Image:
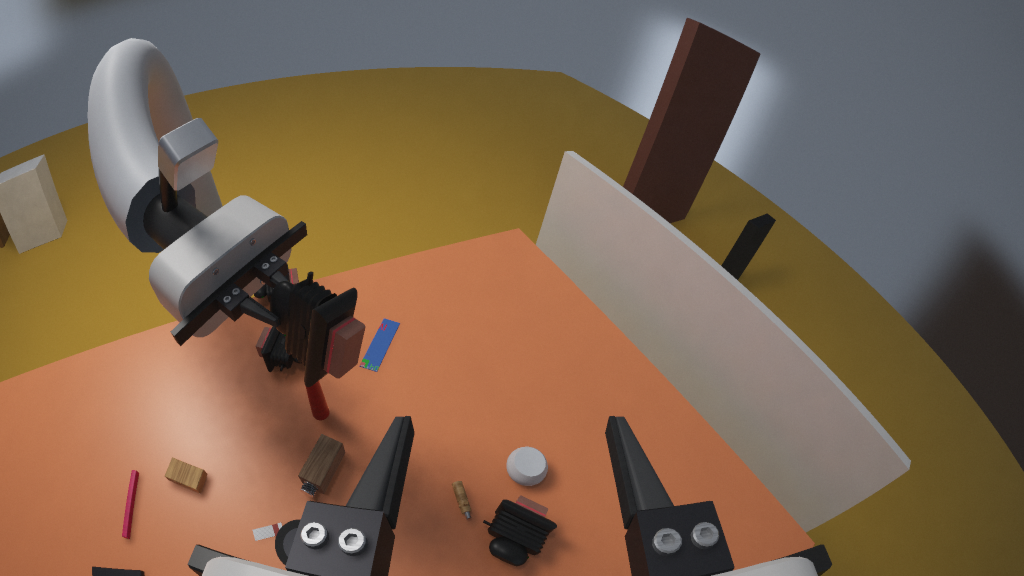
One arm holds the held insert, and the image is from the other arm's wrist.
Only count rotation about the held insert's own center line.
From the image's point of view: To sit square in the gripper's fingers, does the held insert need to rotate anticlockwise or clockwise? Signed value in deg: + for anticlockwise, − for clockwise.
21
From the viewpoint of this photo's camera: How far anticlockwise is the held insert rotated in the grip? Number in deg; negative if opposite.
-21
